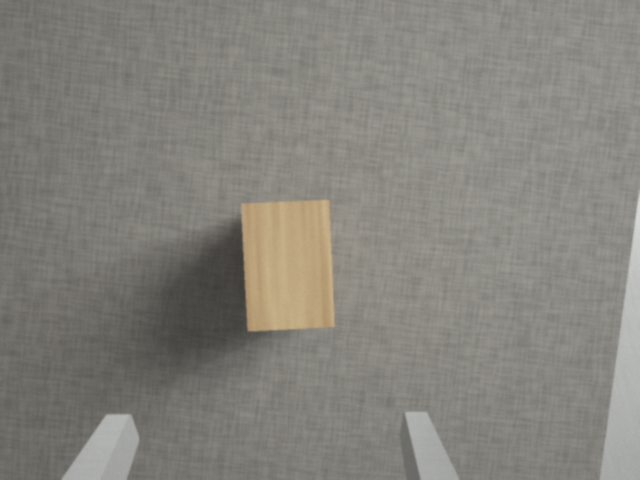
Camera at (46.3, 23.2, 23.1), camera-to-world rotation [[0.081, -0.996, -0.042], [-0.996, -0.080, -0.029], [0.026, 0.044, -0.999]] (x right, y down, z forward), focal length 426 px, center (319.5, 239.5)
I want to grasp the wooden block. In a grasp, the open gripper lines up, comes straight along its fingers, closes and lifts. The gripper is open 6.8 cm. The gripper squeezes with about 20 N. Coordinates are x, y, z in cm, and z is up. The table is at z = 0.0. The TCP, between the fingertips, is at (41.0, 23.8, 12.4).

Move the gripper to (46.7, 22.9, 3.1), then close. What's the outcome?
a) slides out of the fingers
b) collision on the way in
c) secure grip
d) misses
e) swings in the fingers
c

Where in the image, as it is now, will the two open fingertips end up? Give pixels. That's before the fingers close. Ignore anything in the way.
(243, 211) and (388, 211)

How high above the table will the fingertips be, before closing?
3.1 cm

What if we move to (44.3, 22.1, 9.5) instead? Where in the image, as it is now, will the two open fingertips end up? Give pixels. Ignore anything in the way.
(231, 286) and (443, 286)

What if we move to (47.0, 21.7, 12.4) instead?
(232, 197) and (502, 198)

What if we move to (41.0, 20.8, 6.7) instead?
(272, 361) and (446, 360)

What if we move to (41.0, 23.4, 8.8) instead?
(188, 375) and (388, 374)

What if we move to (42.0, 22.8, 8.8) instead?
(208, 347) and (409, 346)

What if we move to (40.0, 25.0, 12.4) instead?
(83, 461) and (351, 458)

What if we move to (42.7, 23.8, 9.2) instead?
(178, 329) and (385, 328)

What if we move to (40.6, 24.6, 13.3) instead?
(83, 458) and (374, 455)
